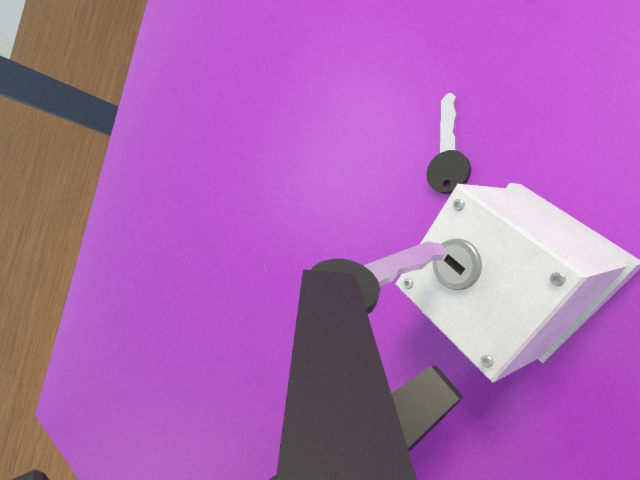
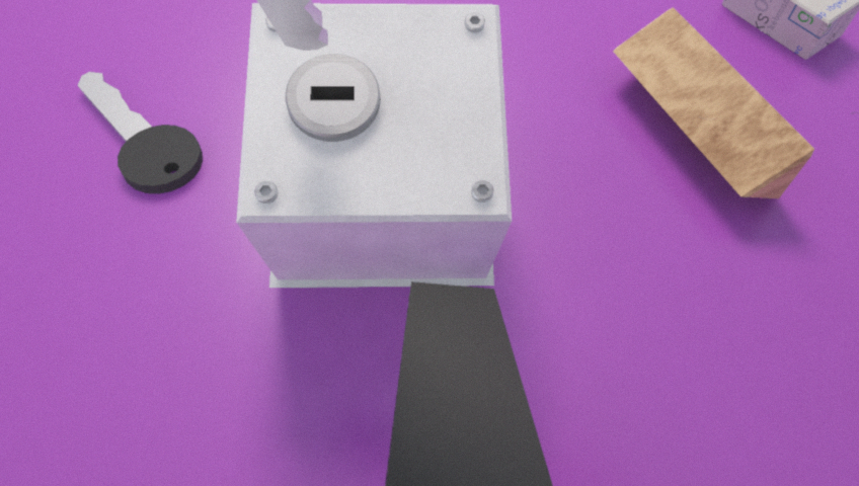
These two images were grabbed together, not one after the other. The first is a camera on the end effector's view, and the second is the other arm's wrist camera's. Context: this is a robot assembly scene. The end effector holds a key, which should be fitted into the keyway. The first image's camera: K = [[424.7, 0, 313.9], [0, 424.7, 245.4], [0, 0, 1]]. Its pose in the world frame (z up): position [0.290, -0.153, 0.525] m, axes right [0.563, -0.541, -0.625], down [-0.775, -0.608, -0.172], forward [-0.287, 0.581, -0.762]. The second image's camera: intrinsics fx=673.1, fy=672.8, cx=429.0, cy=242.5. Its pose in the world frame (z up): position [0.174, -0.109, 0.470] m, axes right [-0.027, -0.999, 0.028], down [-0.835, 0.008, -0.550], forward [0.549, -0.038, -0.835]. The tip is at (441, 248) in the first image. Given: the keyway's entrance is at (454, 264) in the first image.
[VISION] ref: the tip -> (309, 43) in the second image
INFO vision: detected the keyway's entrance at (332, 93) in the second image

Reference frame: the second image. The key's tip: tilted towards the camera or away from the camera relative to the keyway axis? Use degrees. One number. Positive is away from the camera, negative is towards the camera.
17

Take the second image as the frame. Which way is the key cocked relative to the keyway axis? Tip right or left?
right

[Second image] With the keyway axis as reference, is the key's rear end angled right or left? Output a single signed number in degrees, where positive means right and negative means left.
-4

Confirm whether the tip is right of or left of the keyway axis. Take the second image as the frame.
left

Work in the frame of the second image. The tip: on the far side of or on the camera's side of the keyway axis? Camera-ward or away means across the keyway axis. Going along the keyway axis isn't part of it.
far side

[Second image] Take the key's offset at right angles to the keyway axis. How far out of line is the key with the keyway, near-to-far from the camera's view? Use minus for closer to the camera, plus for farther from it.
+5.8 mm

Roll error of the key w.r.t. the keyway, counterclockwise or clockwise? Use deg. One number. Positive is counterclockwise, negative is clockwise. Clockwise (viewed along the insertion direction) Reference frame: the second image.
1
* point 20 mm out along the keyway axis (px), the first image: (421, 268)
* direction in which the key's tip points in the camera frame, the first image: [0.84, -0.27, 0.48]
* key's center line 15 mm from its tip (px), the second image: (295, 15)
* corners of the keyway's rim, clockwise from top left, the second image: (310, 86), (354, 86), (354, 100), (309, 100)
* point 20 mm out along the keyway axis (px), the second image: (319, 30)
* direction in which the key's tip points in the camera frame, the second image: [-0.03, 0.01, 1.00]
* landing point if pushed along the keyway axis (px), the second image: (315, 70)
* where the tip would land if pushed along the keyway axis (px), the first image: (455, 247)
